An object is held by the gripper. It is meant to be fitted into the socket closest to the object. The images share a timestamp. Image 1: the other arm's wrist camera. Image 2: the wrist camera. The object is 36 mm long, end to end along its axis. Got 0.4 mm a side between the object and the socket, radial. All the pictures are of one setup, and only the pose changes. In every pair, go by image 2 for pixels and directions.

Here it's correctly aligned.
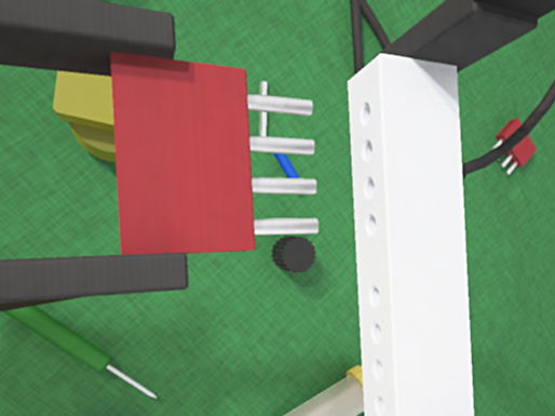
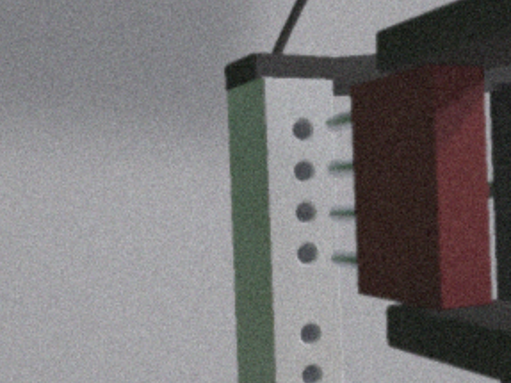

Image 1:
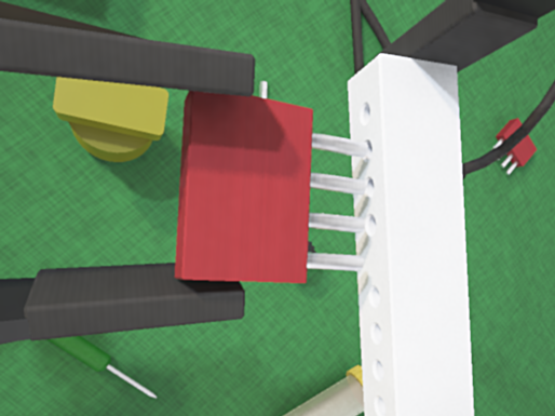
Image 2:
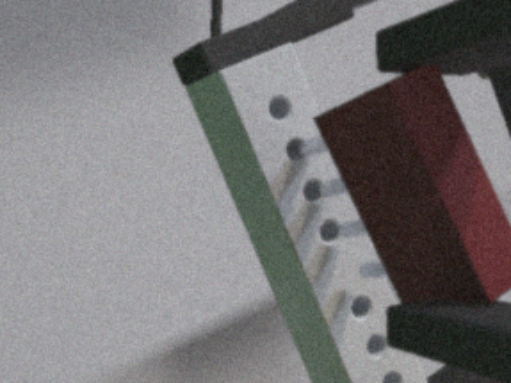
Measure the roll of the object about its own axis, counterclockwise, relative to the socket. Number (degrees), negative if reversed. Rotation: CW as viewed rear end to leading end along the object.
0.9
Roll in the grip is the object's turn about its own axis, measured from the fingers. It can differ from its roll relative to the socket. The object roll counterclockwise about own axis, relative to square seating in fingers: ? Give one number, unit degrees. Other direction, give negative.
23.2
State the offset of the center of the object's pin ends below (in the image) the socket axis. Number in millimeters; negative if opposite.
7.0
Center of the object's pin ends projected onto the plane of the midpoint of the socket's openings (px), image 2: (329, 209)
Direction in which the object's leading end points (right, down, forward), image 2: [-0.43, 0.13, 0.89]
